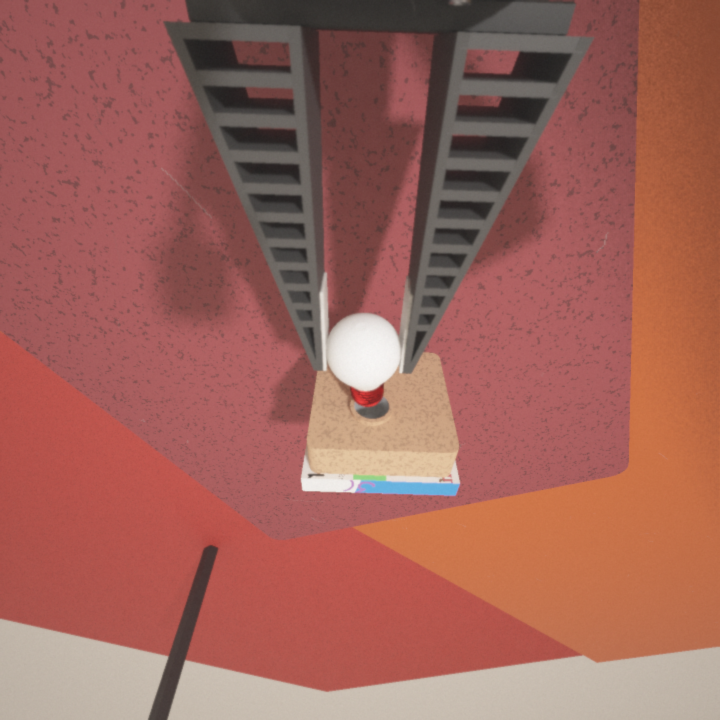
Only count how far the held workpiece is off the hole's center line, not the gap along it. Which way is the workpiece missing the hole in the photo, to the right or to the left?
It's missing it to the left.
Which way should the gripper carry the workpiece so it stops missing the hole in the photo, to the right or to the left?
It should carry it to the right.
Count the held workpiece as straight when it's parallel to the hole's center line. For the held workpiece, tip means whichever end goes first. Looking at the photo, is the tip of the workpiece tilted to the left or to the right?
To the right.
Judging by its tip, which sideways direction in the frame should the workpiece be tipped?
Left
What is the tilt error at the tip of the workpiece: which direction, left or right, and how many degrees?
Right, 4.1°
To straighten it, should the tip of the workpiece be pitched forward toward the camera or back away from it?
The tip should be pitched forward toward the camera.
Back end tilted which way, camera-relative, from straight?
Toward the camera.
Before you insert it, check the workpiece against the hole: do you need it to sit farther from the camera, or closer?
Closer
